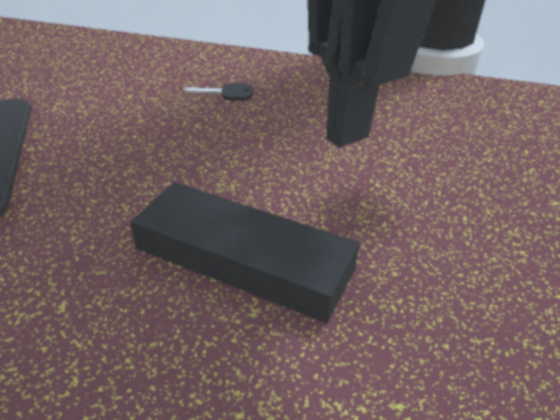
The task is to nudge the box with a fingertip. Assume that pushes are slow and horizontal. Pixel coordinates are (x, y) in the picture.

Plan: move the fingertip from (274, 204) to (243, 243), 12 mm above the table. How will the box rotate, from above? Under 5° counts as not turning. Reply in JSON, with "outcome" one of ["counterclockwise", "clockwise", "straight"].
{"outcome": "straight"}
